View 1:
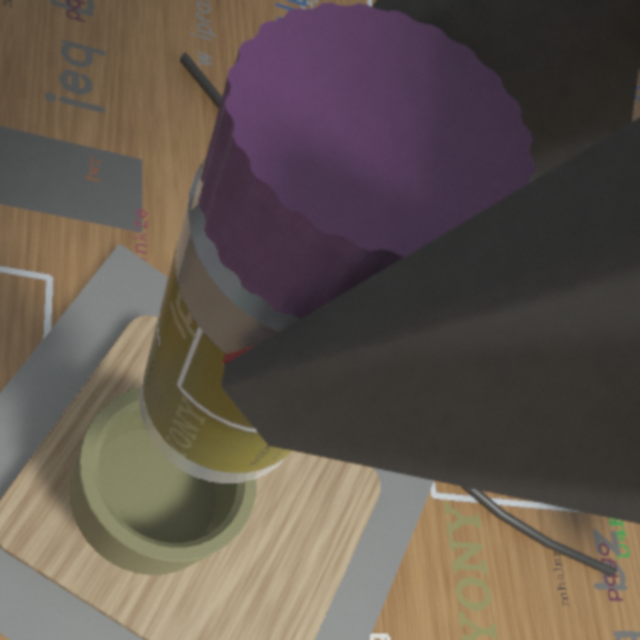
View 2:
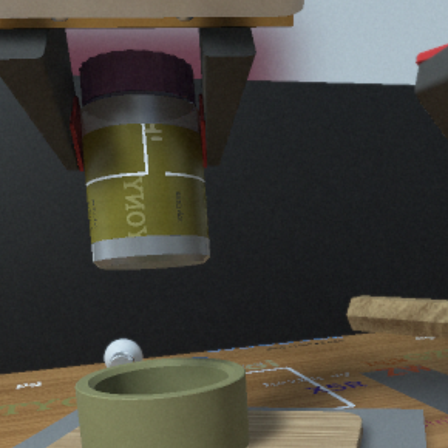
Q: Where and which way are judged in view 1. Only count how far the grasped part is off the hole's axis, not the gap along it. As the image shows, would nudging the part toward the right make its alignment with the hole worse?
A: No

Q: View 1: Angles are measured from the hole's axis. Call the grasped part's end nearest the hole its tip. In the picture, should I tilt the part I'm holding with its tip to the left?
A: Yes

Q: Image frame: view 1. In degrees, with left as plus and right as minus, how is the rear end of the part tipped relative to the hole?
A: +6.9°
